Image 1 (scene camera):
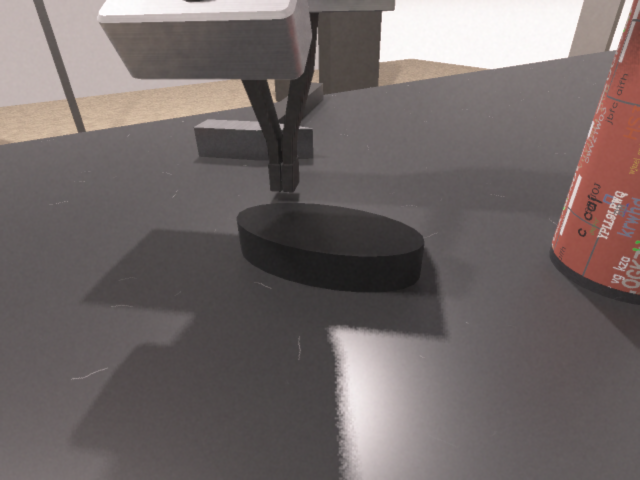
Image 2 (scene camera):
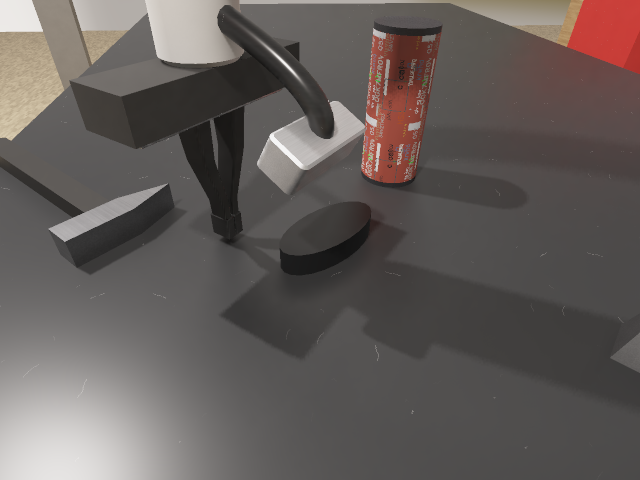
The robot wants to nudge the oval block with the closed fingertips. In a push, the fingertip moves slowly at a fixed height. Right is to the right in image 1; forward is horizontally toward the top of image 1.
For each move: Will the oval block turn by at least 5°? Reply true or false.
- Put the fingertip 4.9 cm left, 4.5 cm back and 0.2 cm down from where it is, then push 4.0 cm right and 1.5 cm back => false
